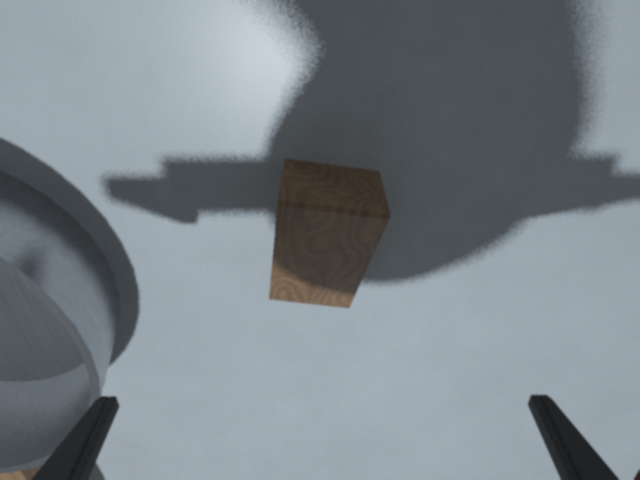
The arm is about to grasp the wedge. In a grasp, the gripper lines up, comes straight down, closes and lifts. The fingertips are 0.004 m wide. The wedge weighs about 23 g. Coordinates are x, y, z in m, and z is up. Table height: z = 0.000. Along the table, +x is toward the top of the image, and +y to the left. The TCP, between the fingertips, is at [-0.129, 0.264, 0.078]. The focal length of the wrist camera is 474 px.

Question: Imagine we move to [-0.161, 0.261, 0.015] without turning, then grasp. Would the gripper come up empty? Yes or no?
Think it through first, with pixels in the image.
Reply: Open fingertips: [199, 324] and [459, 323]
Their height above the table: 0.015 m
Way in: clear.
Between the pads: nothing. They close 0.010 m short of it.
Answer: Yes

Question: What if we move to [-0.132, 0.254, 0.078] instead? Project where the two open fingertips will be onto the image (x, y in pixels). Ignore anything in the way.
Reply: [156, 406] and [562, 404]

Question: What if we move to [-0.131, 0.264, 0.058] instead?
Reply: [143, 348] and [500, 346]

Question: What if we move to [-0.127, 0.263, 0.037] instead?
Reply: [165, 291] and [486, 289]

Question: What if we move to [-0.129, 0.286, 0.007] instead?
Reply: [127, 248] and [402, 247]
